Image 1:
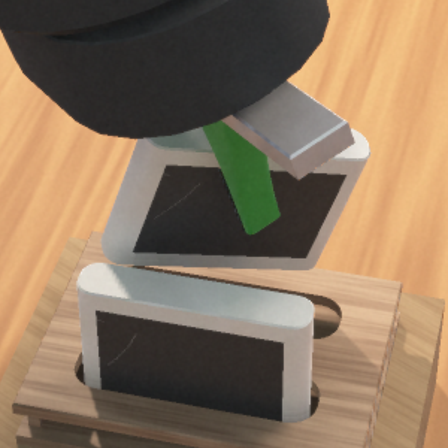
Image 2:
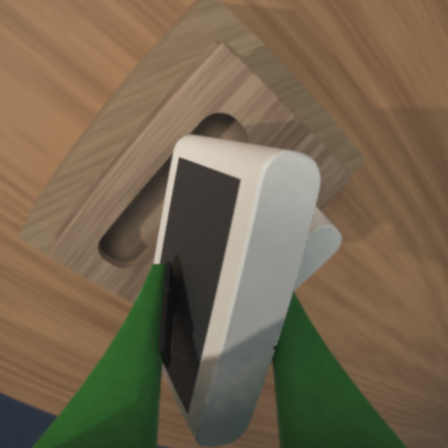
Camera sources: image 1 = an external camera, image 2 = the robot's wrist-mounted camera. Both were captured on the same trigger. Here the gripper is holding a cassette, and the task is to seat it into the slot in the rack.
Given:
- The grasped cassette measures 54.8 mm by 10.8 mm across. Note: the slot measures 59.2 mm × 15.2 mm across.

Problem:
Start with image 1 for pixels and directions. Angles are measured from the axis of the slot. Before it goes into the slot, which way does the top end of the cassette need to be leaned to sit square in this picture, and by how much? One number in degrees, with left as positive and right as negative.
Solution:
16.8°

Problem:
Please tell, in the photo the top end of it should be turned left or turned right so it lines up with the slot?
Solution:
left

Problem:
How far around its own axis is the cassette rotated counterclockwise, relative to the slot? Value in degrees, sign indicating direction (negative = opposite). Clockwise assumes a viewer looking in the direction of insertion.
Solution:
26.7

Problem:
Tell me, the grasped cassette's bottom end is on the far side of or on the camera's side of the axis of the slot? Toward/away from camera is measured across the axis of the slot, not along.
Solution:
camera's side

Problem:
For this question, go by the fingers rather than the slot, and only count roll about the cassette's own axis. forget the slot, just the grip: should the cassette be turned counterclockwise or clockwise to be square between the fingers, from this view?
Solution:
counterclockwise

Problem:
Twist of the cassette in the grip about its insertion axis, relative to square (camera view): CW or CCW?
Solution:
CW

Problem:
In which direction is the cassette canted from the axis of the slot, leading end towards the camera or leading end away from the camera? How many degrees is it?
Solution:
4.3 deg away

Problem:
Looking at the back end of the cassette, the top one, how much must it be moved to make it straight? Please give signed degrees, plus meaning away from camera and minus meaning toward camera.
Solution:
+4.3°
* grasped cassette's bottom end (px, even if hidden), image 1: (210, 251)
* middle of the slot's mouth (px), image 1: (224, 301)
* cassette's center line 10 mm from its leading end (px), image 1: (222, 224)
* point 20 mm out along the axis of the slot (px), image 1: (224, 242)
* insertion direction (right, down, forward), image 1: [-0.02, 0.79, 0.62]
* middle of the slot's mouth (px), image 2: (167, 197)
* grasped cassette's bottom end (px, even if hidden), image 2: (177, 245)
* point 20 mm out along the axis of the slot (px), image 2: (175, 234)
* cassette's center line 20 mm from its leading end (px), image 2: (207, 279)
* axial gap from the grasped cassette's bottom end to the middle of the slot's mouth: 19 mm
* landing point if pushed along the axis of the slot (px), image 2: (170, 209)
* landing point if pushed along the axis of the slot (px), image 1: (211, 308)
